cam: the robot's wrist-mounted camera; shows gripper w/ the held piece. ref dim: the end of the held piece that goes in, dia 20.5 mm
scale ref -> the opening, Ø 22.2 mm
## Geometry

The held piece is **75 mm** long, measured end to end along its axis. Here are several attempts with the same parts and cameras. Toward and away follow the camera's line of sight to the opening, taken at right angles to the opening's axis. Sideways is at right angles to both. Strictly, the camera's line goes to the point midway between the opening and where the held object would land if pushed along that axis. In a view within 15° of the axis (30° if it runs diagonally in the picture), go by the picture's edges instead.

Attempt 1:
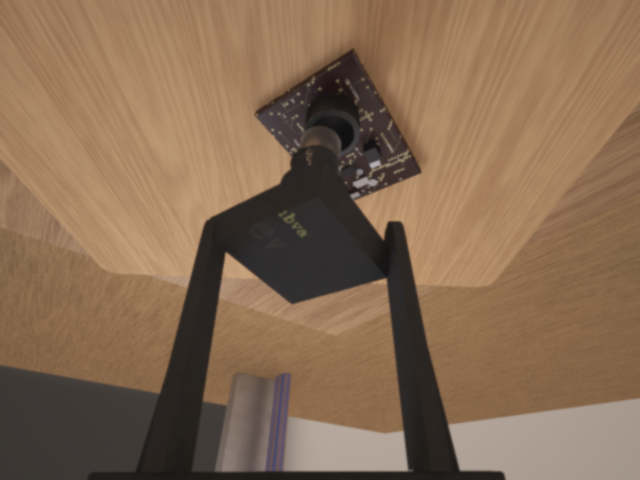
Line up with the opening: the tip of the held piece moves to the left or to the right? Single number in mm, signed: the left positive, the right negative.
-5.6
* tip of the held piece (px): (320, 143)
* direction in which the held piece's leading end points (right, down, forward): [0.09, -0.75, 0.65]

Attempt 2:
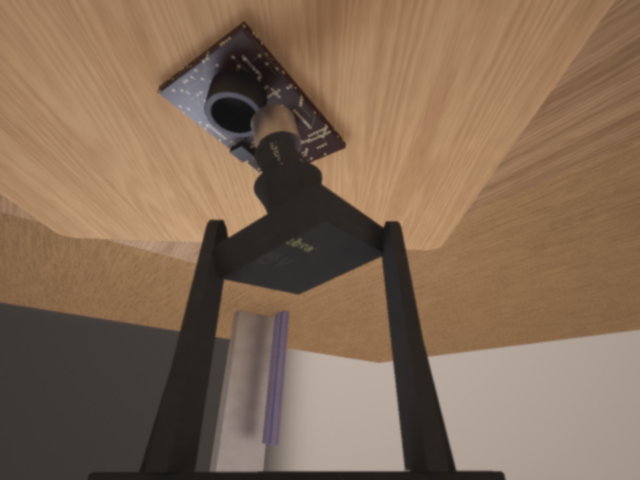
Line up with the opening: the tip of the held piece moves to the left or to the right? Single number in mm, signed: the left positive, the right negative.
17.5
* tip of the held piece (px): (272, 121)
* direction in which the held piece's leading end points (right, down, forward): [-0.24, -0.87, 0.43]

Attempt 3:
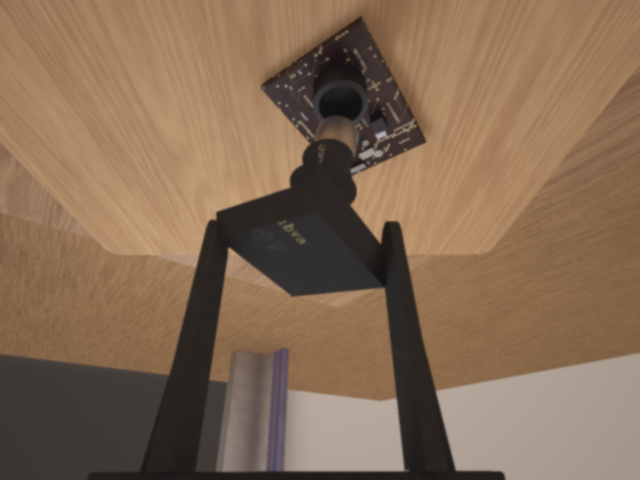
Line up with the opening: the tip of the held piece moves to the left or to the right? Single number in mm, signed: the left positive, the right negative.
-1.9
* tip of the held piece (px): (338, 133)
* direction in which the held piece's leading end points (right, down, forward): [0.21, -0.81, 0.55]

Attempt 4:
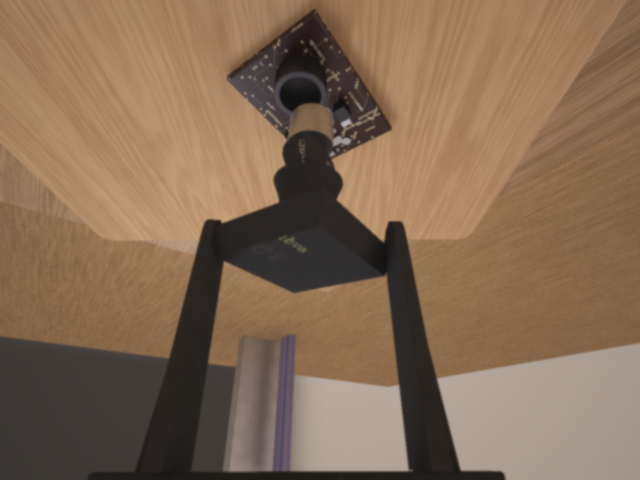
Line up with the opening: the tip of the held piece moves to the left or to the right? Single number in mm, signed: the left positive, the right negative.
6.3
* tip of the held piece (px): (312, 119)
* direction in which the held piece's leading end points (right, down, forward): [0.04, -0.89, 0.45]

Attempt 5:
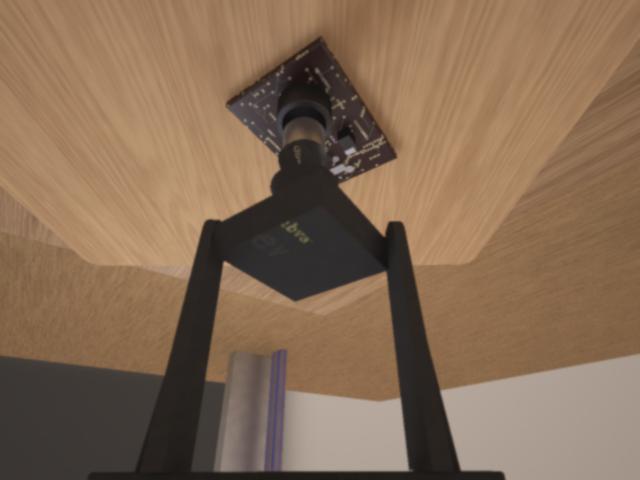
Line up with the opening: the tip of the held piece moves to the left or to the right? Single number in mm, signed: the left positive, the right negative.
0.2
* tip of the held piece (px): (304, 134)
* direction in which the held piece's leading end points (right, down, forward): [-0.03, -0.81, 0.58]

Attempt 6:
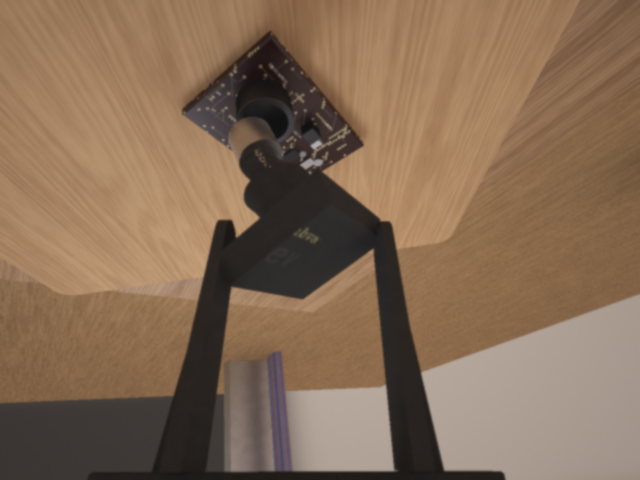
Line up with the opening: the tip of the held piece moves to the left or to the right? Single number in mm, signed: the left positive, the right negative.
-8.4
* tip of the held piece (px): (249, 134)
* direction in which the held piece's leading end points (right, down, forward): [-0.42, -0.77, 0.48]

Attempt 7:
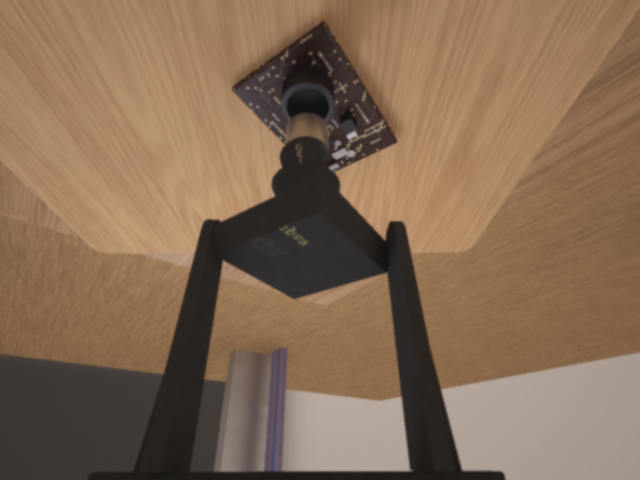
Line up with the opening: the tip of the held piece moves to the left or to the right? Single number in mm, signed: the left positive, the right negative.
0.0
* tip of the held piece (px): (307, 129)
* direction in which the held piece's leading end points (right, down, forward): [0.00, -0.84, 0.55]

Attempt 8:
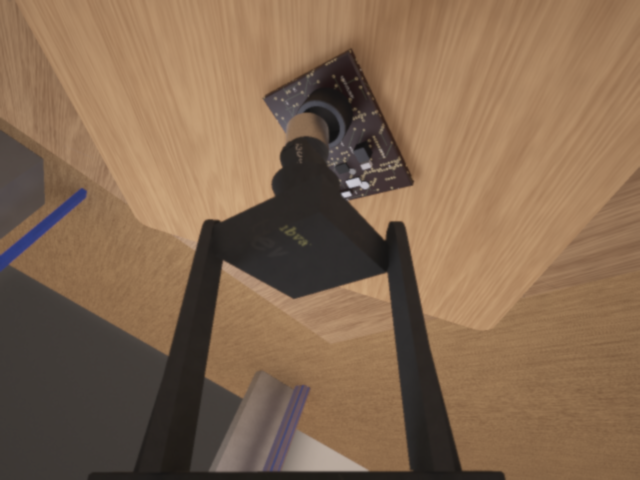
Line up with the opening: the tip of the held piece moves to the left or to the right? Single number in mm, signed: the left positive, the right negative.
-4.2
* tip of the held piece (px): (307, 129)
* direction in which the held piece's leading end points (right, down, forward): [0.00, -0.84, 0.55]
